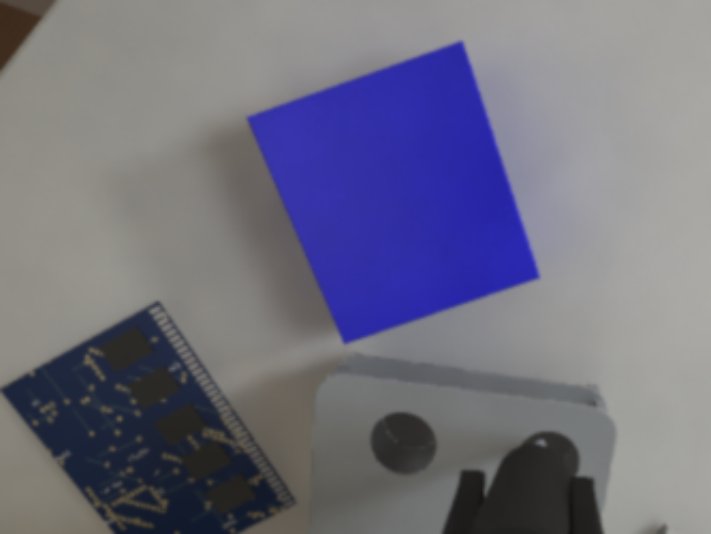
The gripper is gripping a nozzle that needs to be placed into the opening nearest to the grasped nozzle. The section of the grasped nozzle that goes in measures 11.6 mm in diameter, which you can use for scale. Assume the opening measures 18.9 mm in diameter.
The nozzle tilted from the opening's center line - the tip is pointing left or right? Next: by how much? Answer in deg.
3° right
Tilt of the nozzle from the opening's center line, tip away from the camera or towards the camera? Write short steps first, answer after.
Tip at (540, 443)
50 mm back along its center line: (532, 480)
If it were straight, that would be at (547, 506)
The difference has a component of 26.7 px towards the camera
At about 4.11 px/mm, that's 26.7 / 4.11 = 6.5 mm
Its rear end leans asin(6.5 / 50) = 7° that way, so its tip points away from the camera
So: Away
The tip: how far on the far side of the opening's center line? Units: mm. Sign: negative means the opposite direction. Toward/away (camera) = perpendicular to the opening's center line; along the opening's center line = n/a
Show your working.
Tip at (540, 443), opening at (547, 462)
Gap along the axis ≈ 2.0 mm
Pushed straight in, it lands at (540, 441)
Its miss has a component of 21.3 px towards the camera
Scale that way ≈ 3.3 px/mm
Offset = 21.3 / 3.3 = 6.5 mm
So: -6.5
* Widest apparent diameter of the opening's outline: 65 px
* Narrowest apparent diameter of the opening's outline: 61 px
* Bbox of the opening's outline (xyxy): [515, 431, 579, 492]
